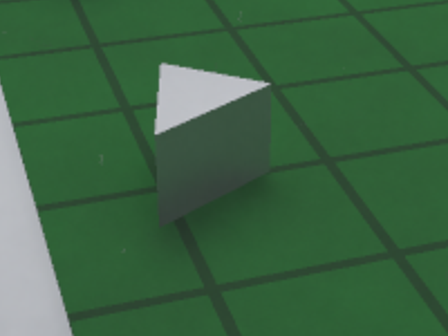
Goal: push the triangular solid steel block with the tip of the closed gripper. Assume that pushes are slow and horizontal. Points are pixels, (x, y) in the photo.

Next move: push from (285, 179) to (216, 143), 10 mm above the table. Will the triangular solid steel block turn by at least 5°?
Yes
